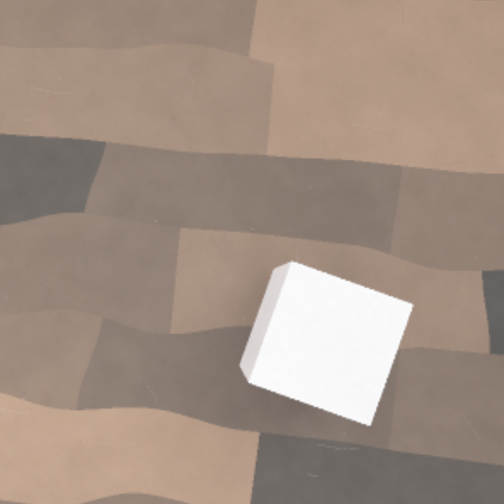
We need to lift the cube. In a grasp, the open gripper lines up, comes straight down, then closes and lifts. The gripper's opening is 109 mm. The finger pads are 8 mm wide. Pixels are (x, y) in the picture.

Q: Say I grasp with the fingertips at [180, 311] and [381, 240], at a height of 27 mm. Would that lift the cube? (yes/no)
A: no
